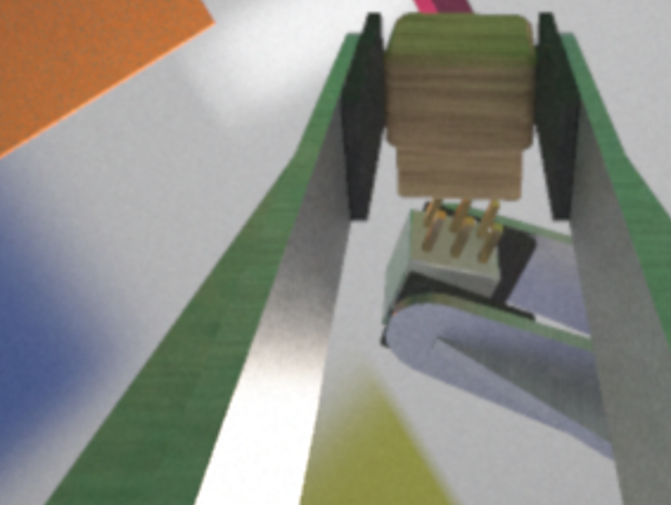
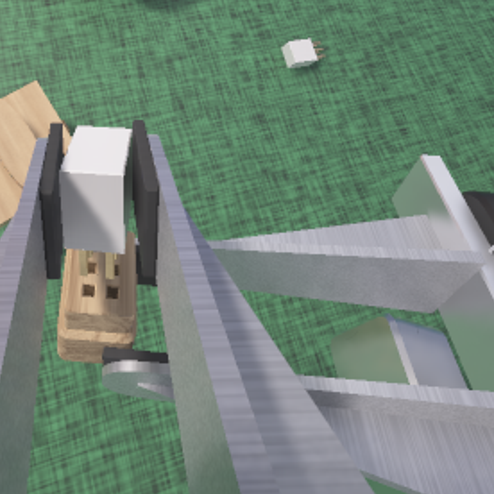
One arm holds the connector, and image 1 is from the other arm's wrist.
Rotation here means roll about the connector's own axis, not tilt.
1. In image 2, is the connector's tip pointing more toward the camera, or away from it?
away

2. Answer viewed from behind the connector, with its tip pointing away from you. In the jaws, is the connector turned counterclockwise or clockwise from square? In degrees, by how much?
10° clockwise

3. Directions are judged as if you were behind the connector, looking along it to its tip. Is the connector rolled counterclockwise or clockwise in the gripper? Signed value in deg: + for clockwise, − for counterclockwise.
+10

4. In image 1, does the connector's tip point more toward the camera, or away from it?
toward

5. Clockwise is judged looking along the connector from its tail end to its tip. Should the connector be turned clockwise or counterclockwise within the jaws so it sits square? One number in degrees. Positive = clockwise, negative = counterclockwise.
-10
